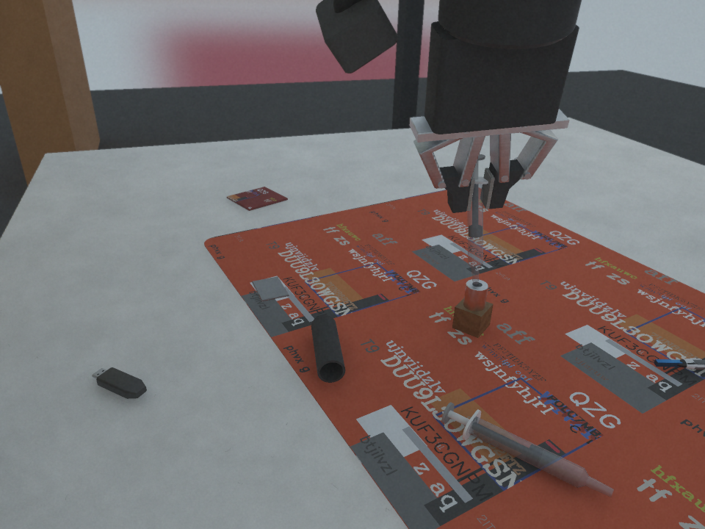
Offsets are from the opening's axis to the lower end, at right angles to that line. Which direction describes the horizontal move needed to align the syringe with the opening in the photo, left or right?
Right
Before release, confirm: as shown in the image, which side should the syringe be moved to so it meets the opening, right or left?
Right
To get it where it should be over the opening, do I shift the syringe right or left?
right
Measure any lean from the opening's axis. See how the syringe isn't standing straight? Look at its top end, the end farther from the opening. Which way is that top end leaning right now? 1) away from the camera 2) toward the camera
1
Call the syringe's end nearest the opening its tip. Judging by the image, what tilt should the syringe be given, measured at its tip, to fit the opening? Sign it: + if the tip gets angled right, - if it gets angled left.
-7°
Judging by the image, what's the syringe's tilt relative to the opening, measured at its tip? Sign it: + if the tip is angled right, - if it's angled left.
7°
